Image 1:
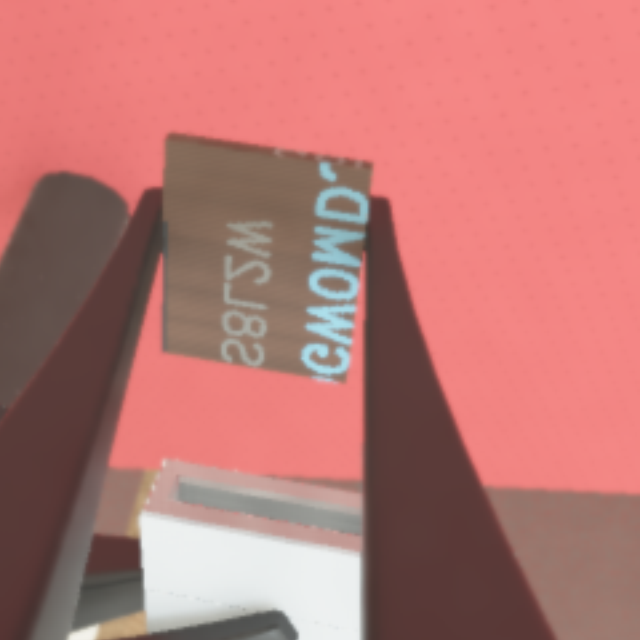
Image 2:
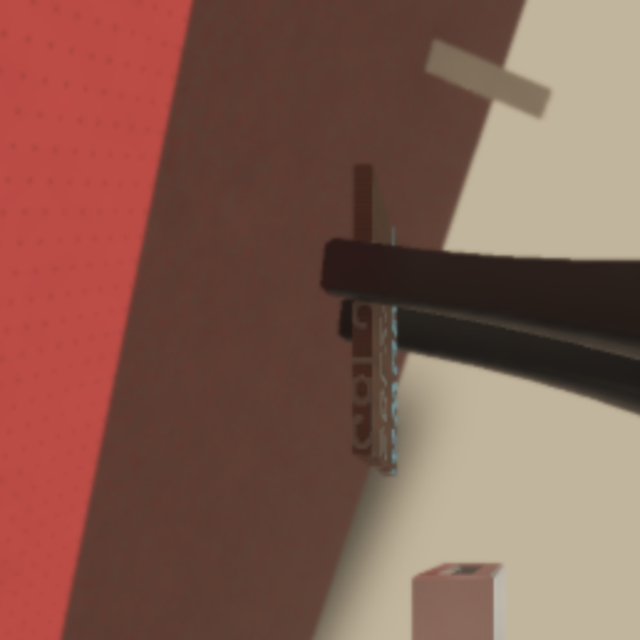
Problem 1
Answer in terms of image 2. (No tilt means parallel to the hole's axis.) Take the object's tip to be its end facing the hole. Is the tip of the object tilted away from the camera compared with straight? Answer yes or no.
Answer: no

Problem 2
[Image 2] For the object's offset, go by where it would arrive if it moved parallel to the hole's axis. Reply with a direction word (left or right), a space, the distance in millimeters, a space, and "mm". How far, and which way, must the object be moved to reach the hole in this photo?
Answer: right 11 mm

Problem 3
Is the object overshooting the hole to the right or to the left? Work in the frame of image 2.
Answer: left

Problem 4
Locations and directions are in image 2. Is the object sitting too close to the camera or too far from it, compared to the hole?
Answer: Too close
